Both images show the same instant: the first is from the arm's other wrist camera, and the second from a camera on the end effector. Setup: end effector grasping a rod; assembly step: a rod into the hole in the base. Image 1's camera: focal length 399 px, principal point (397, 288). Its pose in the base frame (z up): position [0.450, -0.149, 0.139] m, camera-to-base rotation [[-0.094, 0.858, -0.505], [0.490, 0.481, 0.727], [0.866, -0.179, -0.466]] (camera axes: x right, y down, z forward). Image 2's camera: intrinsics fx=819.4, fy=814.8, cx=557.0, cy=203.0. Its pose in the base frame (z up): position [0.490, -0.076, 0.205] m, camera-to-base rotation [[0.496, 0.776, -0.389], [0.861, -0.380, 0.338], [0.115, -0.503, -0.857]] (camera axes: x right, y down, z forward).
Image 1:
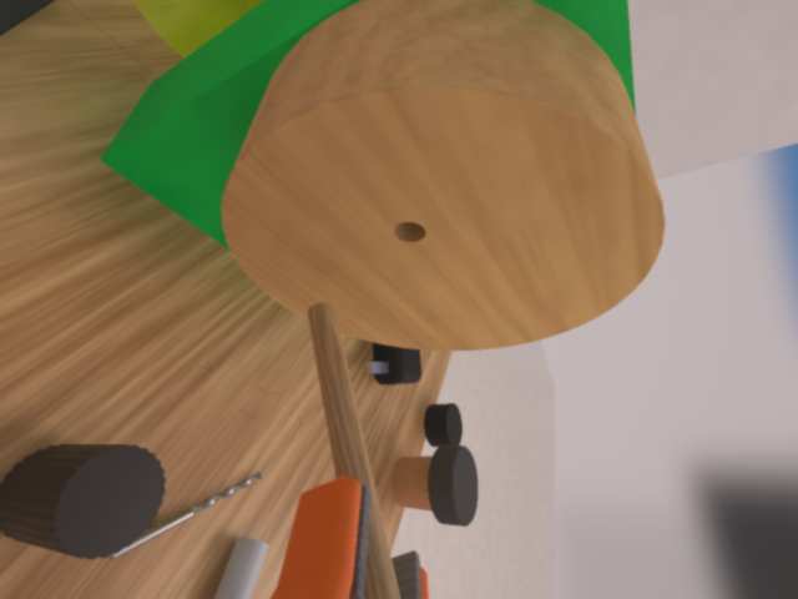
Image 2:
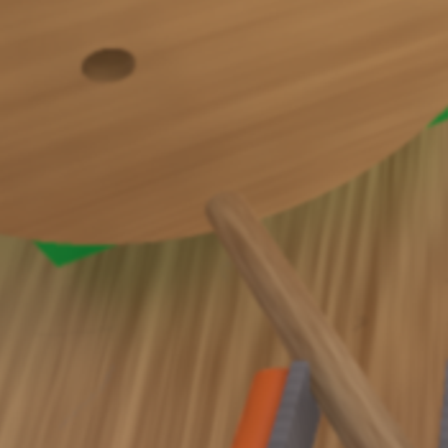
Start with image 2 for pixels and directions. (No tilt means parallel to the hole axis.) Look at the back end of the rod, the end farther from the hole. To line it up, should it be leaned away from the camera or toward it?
Away
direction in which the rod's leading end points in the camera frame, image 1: [-0.27, -0.78, 0.57]
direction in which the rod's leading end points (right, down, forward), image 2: [-0.58, -0.50, 0.64]
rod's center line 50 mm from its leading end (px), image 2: (336, 381)
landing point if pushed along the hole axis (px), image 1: (328, 271)
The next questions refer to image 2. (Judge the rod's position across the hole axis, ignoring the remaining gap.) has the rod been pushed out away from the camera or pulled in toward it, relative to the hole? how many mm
pushed out away from the camera, 29.6 mm
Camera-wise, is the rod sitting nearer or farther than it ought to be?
farther
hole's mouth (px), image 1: (409, 232)
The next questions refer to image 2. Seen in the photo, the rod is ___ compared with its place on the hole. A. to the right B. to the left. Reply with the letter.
A
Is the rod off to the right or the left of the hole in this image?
The right
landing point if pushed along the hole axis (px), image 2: (202, 156)
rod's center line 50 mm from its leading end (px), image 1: (361, 511)
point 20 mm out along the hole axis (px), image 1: (402, 306)
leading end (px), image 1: (320, 309)
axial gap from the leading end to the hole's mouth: 12.3 mm
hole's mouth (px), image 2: (109, 65)
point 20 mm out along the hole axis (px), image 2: (148, 163)
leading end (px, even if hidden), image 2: (224, 206)
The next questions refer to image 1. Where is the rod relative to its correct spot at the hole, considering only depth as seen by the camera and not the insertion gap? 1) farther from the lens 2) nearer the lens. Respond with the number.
1
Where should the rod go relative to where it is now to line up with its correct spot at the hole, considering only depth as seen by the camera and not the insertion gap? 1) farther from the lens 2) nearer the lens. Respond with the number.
2
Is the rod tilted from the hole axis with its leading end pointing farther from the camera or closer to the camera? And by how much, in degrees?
farther, 9°
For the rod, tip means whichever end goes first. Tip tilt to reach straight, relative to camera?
9° toward the camera.
